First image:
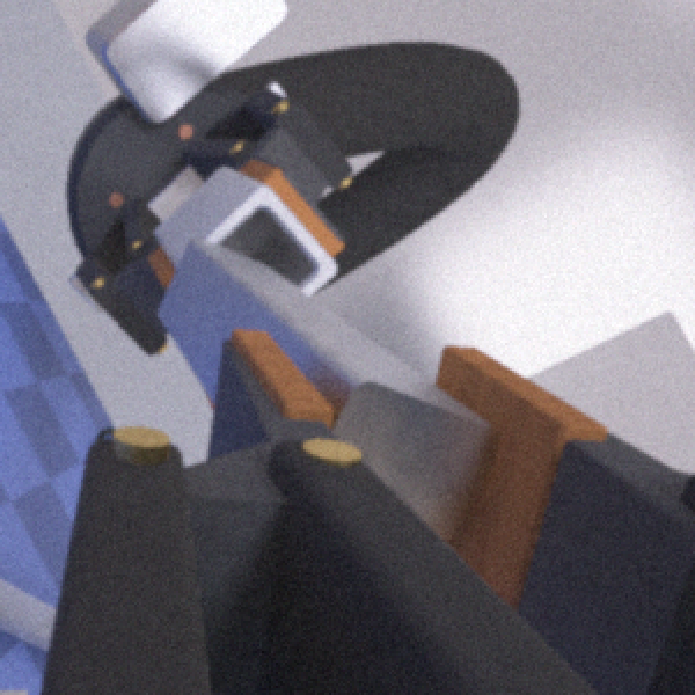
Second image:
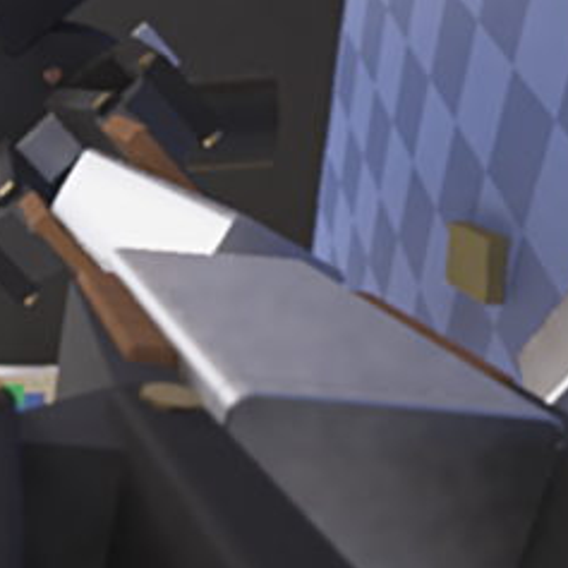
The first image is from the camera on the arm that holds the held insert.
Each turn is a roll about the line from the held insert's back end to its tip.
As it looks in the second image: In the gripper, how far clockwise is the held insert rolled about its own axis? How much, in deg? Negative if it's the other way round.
-18

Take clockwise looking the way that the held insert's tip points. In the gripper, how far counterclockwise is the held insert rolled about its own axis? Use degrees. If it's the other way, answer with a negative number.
-18

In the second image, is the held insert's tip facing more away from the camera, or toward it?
Toward

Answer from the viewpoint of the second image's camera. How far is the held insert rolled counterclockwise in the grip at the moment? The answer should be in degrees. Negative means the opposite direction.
18
